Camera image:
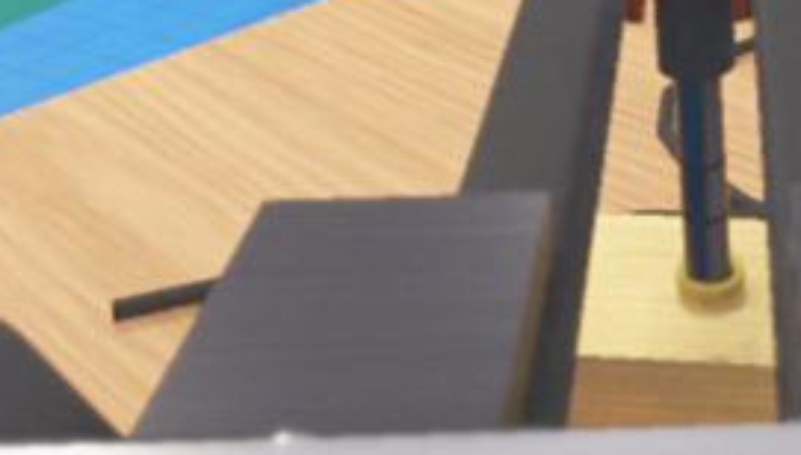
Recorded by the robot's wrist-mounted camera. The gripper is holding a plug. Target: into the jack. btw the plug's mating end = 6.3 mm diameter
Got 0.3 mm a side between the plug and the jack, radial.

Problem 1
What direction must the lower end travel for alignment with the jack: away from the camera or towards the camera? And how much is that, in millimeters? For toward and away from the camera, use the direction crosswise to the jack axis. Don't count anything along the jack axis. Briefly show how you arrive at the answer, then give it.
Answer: Lower end at (708, 274), jack at (710, 270)
Gap along the axis ≈ 4.5 mm
Pushed straight in, it lands at (708, 304)
Its miss has a component of 34.2 px towards the camera
Scale that way ≈ 4.46 px/mm
Offset = 34.2 / 4.46 = 7.7 mm
=> away, 7.7 mm

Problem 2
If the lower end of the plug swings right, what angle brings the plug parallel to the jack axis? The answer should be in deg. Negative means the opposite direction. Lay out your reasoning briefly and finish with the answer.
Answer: Lower end at (708, 274)
30 mm back along its center line: (696, 64)
If it were straight, that would be at (704, 66)
The difference has a component of 7.3 px left
At about 7.84 px/mm, that's 7.3 / 7.84 = 0.9 mm
Its upper end leans asin(0.9 / 30) = 2° that way, so its lower end points right
=> -2

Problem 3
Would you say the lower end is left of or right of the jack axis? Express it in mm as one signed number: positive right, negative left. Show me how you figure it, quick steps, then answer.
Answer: Lower end at (708, 274), jack at (710, 270)
Gap along the axis ≈ 4.5 mm
Pushed straight in, it lands at (708, 304)
Its miss has a component of 1.9 px left
Scale that way ≈ 7.36 px/mm
Offset = 1.9 / 7.36 = 0.3 mm
=> -0.3
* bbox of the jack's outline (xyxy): [685, 255, 735, 285]
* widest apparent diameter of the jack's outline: 50 px
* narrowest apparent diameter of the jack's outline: 30 px
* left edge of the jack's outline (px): (685, 271)
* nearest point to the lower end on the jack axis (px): (709, 241)
